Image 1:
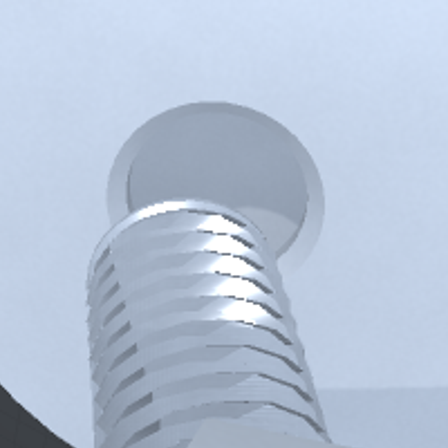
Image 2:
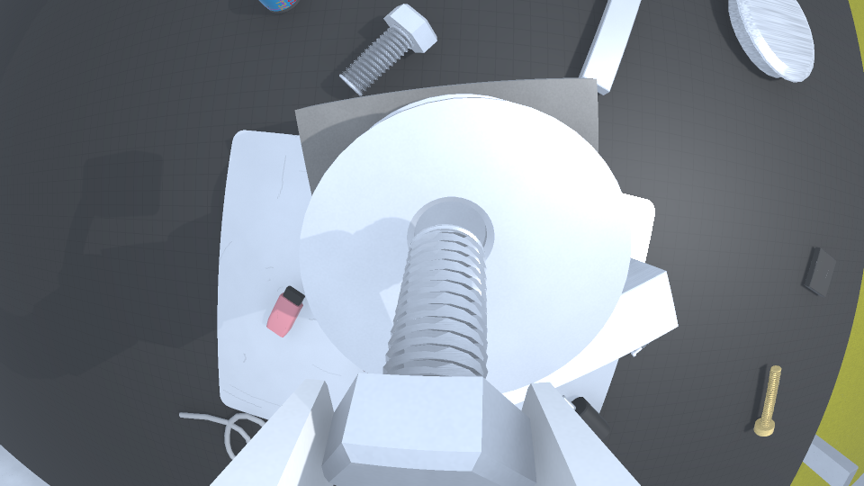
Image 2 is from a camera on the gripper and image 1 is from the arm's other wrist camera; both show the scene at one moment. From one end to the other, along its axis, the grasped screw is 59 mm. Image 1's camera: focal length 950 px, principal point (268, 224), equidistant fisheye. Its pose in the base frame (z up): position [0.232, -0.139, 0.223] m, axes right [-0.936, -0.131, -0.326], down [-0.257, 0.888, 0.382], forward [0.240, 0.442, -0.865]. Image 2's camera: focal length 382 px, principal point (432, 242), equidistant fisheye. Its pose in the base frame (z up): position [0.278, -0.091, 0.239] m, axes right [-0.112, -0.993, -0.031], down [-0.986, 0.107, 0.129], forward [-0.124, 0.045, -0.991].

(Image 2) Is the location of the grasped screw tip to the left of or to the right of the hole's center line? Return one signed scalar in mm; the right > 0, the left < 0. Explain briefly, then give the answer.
Tip at (447, 253), hole at (450, 238)
Gap along the axis ≈ 13.9 mm
Pushed straight in, it lands at (445, 232)
Its miss has a component of 5.1 px to the left
Scale that way ≈ 3.46 px/mm
Offset = 5.1 / 3.46 = 1.5 mm
Final answer: -1.5
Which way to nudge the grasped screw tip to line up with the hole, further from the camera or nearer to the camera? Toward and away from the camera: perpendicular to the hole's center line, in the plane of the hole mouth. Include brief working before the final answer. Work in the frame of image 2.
Image 2: tip at (447, 253), hole at (450, 238)
Image 1: tip at (180, 272), hole at (214, 206)
Let g be the gap along the axis, d the offset away from image 2's camera, and s the offset to the right in image 2
s ≈ -1.5 mm
In image 2 it looks 3.6 mm out along the axis: 0.4 g + 0.92 d + 0.02 s = 3.6
In image 1 it looks 7.5 mm out along the axis: 0.43 g - 0.08 d - 0.9 s = 7.5
Solving: g = 13.9 mm, d = -2.1 mm
Final answer: further
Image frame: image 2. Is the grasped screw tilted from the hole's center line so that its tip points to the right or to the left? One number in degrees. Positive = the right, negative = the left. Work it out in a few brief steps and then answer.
Tip at (447, 253)
50 mm back along its center line: (427, 443)
If it were straight, that would be at (459, 404)
The difference has a component of 38.9 px to the left
At about 6.41 px/mm, that's 38.9 / 6.41 = 6.1 mm
Its rear end leans asin(6.1 / 50) = 7° that way, so its tip points to the right
Final answer: 7
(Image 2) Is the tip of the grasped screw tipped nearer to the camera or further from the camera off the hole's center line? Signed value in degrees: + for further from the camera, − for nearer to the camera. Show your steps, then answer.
If it were straight, the grasped screw would be seen about 26° from end-on
It's seen about 40° from end-on
Its rear end leans 40 - 26 = 14° further from the camera, so its tip points nearer to the camera
Final answer: -14
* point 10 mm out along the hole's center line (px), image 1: (206, 245)
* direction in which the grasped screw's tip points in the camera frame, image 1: [-0.18, -0.56, 0.81]
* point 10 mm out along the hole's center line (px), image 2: (452, 253)
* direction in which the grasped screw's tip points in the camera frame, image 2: [0.09, -0.62, 0.78]
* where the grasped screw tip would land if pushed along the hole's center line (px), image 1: (195, 214)
